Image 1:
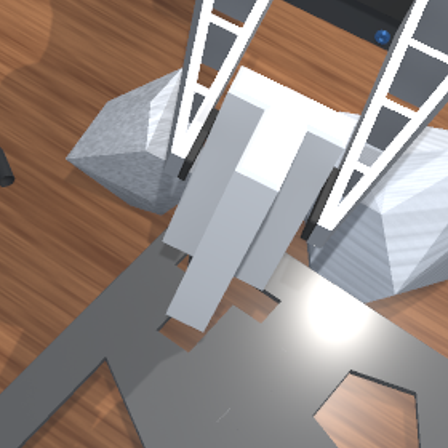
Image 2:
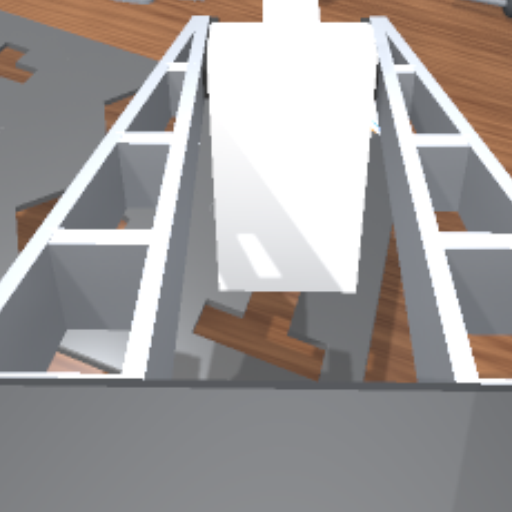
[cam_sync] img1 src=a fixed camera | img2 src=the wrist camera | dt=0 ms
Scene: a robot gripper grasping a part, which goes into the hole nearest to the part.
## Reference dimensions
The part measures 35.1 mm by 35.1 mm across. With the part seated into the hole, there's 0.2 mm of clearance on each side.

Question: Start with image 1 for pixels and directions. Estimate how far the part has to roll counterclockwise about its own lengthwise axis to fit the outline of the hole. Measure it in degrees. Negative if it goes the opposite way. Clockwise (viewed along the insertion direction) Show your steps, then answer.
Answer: Across its tip, its midline runs from (156, 259) to (251, 306)
Matched to the hole, that would run from (164, 250) to (244, 316)
So it's rolled about 16° counterclockwise
So: -16
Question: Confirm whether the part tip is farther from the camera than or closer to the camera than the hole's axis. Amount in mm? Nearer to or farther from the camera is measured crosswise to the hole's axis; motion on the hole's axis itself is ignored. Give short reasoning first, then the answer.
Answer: Image 1: tip at (204, 282), hole at (205, 305)
Image 2: tip at (286, 239), hole at (272, 303)
Let g be the gap along the axis, d the offset away from image 1's camera, and s the offset to the right in image 1
s ≈ -1.7 mm
In image 1 it looks 6.9 mm out along the axis: 0.55 g + 0.83 d = 6.9
In image 2 it looks 16.8 mm out along the axis: 0.63 g - 0.7 d - 0.34 s = 16.8
Solving: g = 20.2 mm, d = -5.0 mm
So: closer, 5.0 mm
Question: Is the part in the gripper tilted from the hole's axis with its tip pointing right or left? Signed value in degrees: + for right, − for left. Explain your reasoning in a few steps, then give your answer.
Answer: Tip at (204, 282)
50 mm back along its center line: (250, 191)
If it were straight, that would be at (219, 184)
The difference has a component of 31.3 px right
At about 3.53 px/mm, that's 31.3 / 3.53 = 8.9 mm
Its tail end leans asin(8.9 / 50) = 10° that way, so its tip points left
So: -10
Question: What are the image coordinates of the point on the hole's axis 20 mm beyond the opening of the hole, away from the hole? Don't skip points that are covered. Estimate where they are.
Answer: (211, 270)
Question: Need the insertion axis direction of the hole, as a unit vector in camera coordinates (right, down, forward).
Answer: [-0.06, 0.60, 0.80]
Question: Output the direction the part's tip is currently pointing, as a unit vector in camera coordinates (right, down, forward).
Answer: [-0.23, 0.56, 0.80]
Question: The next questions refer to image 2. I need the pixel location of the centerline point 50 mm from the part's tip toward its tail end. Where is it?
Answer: (289, 98)
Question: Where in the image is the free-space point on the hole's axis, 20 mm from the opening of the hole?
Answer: (285, 254)
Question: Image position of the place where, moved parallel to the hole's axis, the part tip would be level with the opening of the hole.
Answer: (274, 287)
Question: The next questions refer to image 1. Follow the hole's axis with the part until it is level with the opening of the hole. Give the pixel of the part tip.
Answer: (198, 317)
